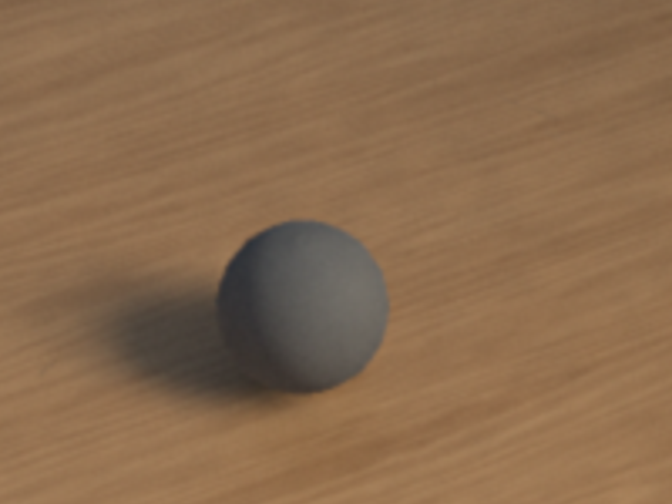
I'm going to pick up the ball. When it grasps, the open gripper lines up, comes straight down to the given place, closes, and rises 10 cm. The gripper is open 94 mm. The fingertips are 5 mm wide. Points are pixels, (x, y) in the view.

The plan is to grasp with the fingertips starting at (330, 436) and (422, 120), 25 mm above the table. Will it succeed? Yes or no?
No
